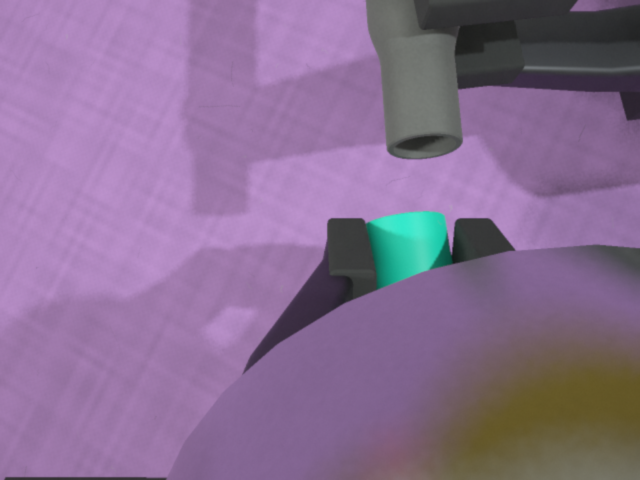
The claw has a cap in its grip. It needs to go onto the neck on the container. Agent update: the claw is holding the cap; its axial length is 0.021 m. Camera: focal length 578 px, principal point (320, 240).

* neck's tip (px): (424, 147)
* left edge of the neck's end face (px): (386, 151)
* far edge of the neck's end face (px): (424, 159)
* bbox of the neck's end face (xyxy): [386, 132, 462, 160]
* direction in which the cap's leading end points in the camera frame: [-0.11, -0.97, 0.19]
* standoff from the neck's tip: 10 mm
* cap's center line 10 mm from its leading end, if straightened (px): (405, 259)
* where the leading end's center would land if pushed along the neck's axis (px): (399, 185)
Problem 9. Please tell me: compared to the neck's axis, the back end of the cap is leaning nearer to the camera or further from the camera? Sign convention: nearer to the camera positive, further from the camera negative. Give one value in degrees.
-1
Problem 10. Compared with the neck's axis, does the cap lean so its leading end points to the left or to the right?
left
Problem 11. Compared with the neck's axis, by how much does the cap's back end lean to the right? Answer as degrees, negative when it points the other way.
4
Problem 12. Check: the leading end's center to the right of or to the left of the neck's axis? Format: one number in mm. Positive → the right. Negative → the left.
-7
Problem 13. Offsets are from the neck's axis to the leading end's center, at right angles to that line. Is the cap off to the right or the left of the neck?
It's off to the left.
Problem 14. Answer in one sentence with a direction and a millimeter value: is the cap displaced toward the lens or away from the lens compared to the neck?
It is displaced 28 mm away from the lens.
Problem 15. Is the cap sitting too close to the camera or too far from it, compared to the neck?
Too far
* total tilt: 4 degrees
